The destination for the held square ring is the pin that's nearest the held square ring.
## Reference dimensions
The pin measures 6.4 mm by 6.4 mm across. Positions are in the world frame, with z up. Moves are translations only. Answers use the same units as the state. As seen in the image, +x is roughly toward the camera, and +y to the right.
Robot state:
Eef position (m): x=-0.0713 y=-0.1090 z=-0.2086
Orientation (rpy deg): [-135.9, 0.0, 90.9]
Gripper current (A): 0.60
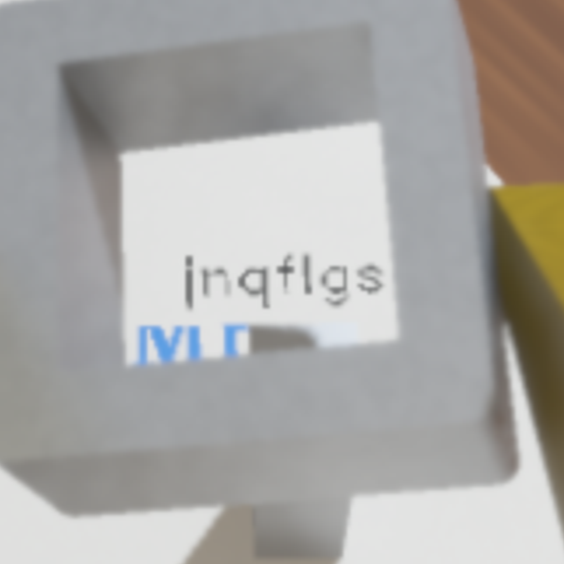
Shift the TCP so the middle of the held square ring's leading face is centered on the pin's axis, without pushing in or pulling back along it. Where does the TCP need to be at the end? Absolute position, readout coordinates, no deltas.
x=-0.0698 y=-0.1069 z=-0.2086

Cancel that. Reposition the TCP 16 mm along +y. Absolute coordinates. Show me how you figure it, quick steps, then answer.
Now at x=-0.0713 y=-0.1090 z=-0.2086
Move by x=0.0000 y=0.0160 z=0.0000
x: -0.0713 + 0.0000 = -0.0713
y: -0.1090 + 0.0160 = -0.0930
z: -0.2086 + 0.0000 = -0.2086
So: x=-0.0713 y=-0.0930 z=-0.2086

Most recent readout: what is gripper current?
0.60 A
